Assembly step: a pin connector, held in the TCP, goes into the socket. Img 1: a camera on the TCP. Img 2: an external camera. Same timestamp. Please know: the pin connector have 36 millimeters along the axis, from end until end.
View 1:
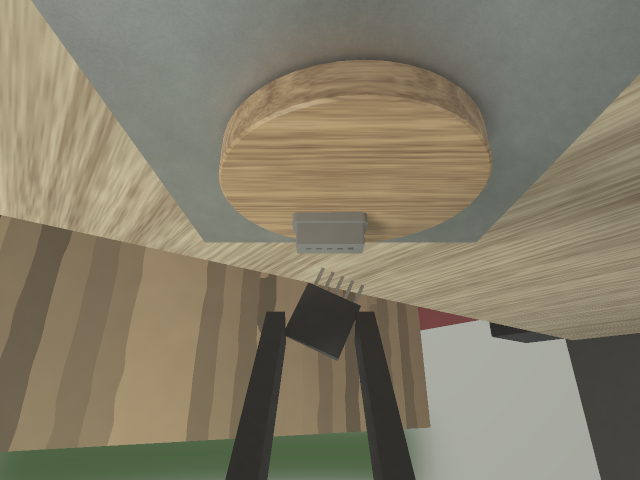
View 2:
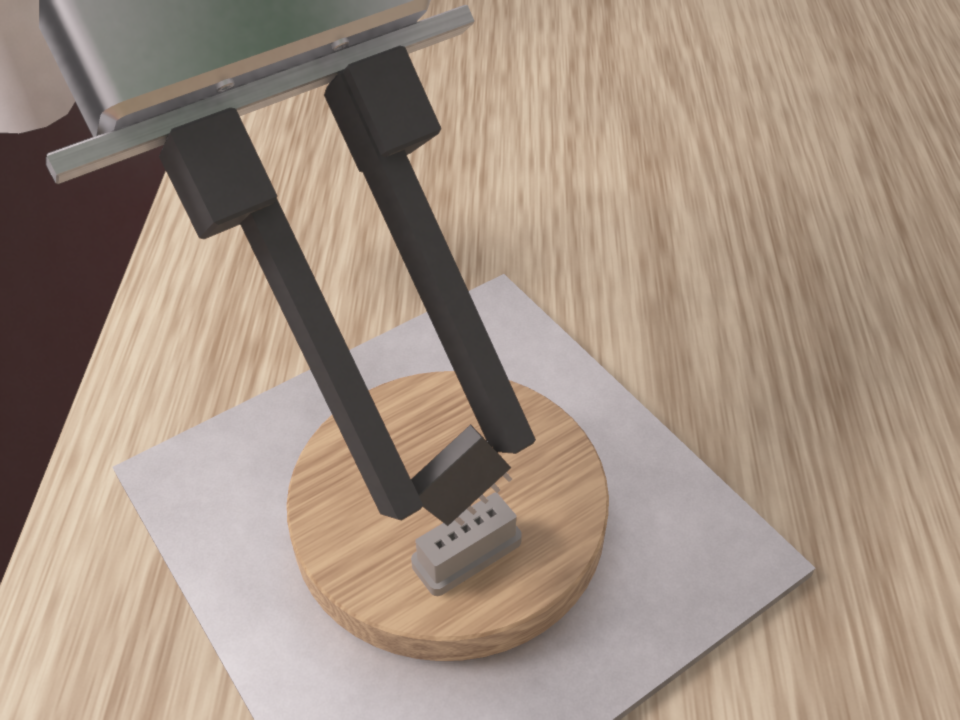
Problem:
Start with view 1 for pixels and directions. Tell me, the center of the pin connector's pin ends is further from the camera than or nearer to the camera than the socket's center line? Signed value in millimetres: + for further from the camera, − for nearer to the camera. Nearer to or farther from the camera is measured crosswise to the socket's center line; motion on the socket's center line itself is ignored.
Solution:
2.6

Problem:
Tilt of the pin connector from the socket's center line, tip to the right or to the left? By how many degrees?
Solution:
right, 25°

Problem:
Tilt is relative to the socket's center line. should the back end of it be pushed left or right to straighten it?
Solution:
right

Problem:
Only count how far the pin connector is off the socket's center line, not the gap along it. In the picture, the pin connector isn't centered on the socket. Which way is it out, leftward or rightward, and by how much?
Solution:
Rightward, 5.9 mm

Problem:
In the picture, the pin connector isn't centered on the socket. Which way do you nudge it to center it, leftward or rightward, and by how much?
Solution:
Leftward, 5.9 mm

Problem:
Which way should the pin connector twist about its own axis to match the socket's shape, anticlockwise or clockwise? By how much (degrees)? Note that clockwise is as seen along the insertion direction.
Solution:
0°
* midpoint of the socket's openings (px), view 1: (329, 248)
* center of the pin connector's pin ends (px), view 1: (342, 276)
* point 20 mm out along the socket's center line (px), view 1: (330, 289)
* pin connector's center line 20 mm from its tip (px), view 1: (325, 314)
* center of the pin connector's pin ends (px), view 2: (485, 500)
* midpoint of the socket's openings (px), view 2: (466, 528)
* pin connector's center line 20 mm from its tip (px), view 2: (462, 479)
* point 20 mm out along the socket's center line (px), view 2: (465, 493)
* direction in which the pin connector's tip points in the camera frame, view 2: [0.35, 0.43, 0.83]
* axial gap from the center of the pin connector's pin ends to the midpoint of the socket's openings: 13.3 mm
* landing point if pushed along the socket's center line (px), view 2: (485, 523)
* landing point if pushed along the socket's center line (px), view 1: (342, 250)
